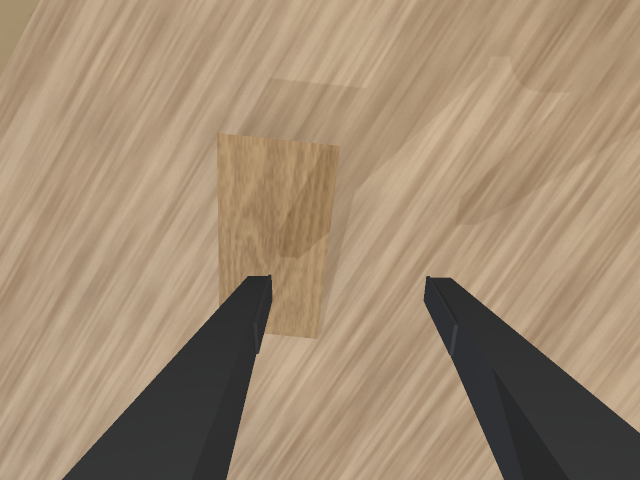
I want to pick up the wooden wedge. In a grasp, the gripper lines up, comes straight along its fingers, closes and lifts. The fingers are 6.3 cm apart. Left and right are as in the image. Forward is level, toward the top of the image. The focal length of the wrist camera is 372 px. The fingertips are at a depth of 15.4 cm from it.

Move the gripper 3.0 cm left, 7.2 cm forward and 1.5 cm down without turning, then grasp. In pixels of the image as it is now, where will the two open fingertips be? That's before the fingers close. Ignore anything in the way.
(204, 115) and (349, 116)

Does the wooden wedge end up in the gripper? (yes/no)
no
